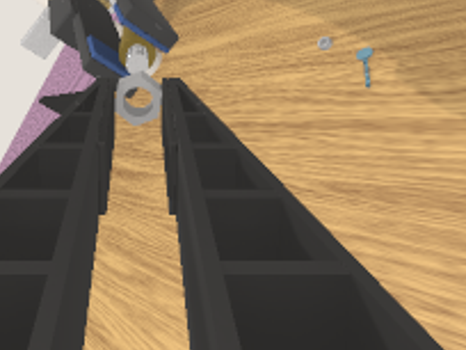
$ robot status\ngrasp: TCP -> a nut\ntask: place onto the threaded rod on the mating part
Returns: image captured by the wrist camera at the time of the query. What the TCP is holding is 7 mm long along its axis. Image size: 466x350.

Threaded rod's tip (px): (137, 65)
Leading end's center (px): (138, 93)
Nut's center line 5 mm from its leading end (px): (138, 99)
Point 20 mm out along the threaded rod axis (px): (136, 84)
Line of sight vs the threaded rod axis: 17°
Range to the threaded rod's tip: 16.7 cm

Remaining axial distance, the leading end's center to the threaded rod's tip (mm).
Can't tell exactly at this size: roughly 11 to 29 mm. A closer look would help.
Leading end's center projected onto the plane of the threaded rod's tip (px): (139, 70)
